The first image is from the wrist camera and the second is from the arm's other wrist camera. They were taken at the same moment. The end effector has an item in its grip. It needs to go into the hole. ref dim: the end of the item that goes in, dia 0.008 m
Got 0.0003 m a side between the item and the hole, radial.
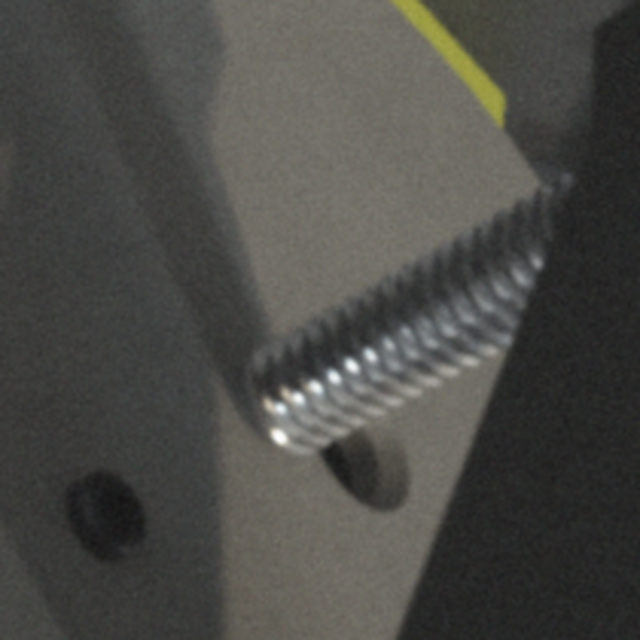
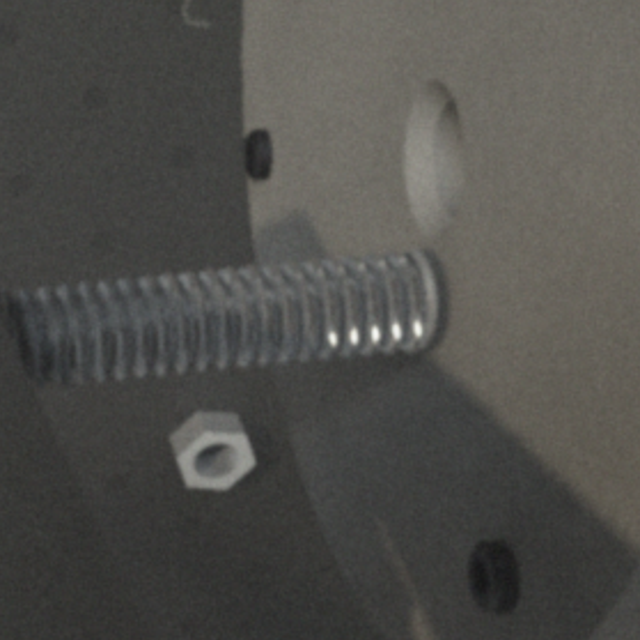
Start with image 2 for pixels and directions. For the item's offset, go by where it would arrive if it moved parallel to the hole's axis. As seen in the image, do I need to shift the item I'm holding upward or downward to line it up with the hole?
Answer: upward
